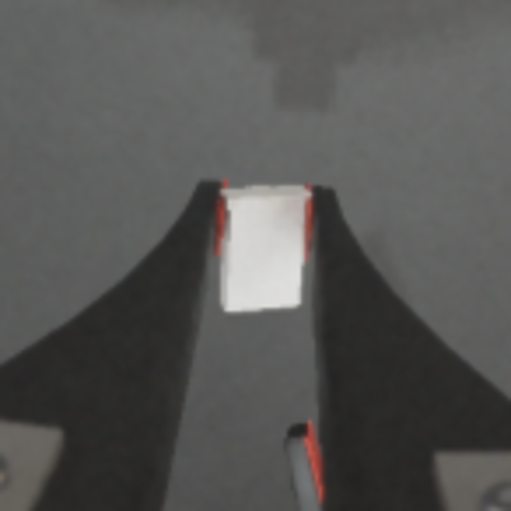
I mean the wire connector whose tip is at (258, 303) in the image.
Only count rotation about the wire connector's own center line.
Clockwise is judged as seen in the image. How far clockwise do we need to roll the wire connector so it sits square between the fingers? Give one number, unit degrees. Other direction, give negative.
+19
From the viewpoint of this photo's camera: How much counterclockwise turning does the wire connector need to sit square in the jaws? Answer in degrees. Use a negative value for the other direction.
-19
